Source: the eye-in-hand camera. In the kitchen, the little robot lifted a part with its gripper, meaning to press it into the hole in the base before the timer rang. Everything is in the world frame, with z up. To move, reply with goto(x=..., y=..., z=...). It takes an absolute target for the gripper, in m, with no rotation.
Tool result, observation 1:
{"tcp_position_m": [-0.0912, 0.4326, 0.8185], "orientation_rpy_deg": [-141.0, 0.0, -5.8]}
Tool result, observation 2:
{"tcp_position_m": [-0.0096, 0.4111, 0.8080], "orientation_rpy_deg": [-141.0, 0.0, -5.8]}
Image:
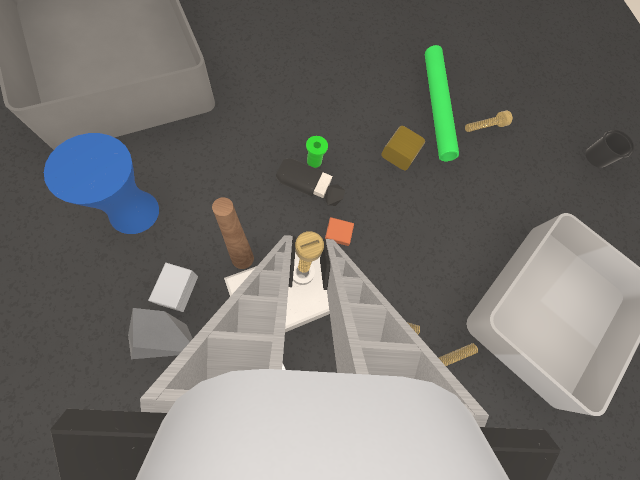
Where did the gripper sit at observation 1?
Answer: [-0.0912, 0.4326, 0.8185]
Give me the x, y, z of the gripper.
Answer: [-0.0096, 0.4111, 0.8080]
